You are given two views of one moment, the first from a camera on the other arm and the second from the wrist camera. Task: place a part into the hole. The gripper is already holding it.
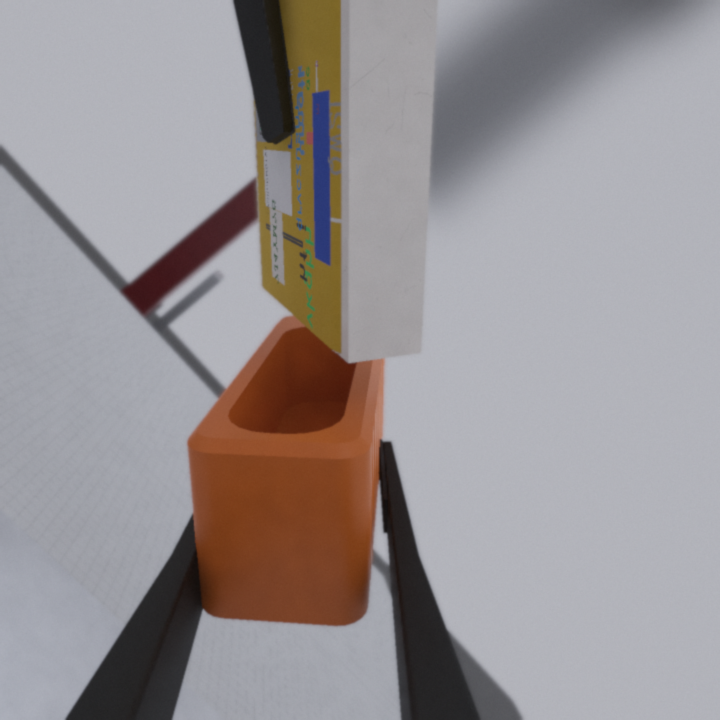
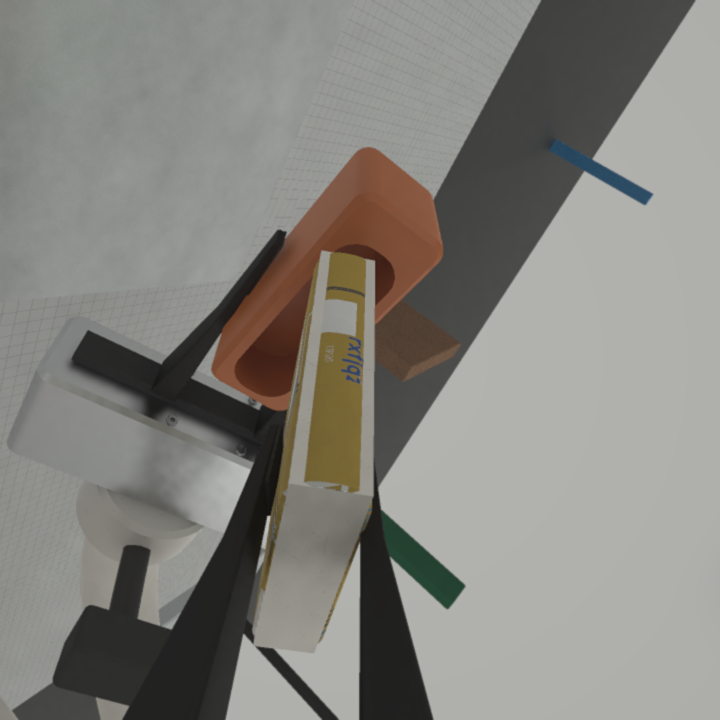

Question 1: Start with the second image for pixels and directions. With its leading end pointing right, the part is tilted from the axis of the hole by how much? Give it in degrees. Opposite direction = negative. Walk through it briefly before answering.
Leading end at (327,343)
50 mm back along its center line: (315,463)
If it were straight, that would be at (318,460)
The difference has a component of 2.7 px left
At about 3.81 px/mm, that's 2.7 / 3.81 = 0.7 mm
Its back end leans asin(0.7 / 50) = 1° that way, so its leading end points right
Final answer: 1
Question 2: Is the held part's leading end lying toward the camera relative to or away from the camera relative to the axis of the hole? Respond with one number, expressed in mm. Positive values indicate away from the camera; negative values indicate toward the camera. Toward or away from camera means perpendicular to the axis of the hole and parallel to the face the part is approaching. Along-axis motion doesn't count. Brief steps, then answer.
The second image: leading end at (327,343), hole at (309,328)
The first image: leading end at (326,312), hole at (307,366)
Let g be the gap along the axis, d the offset away from the second image's camera, and s the offset to the right in the second image
s ≈ 6.6 mm
In the second image it looks 4.3 mm out along the axis: 0.6 g + 0.8 d - 0.02 s = 4.3
In the first image it looks 13.3 mm out along the axis: 0.94 g - 0.3 d + 0.13 s = 13.3
Solving: g = 12.1 mm, d = -3.5 mm
Final answer: -3.5
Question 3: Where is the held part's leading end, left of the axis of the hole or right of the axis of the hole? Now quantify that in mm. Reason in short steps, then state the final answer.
Leading end at (327,343), hole at (309,328)
Gap along the axis ≈ 12.0 mm
Pushed straight in, it lands at (329,321)
Its miss has a component of 19.3 px right
Scale that way ≈ 2.92 px/mm
Offset = 19.3 / 2.92 = 6.6 mm
Final answer: Right, 6.6 mm
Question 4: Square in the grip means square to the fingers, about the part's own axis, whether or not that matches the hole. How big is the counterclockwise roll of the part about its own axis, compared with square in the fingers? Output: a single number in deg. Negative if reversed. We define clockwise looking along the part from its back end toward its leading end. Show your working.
Across its leading end, its midline runs from (303,339) to (352,348)
Square in the fingers, that would run from (302,343) to (353,344)
So it's rolled about 12° clockwise
Final answer: -12
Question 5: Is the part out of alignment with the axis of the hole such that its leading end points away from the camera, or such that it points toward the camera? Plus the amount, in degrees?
Toward, 1°
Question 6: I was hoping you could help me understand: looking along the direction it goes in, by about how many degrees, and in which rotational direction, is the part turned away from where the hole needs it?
27° counterclockwise
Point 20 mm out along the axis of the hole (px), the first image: (306,286)
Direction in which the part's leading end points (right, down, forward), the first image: [0.00, 0.94, 0.34]
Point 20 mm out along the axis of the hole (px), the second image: (305,365)
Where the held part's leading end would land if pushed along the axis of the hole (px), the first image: (326,359)
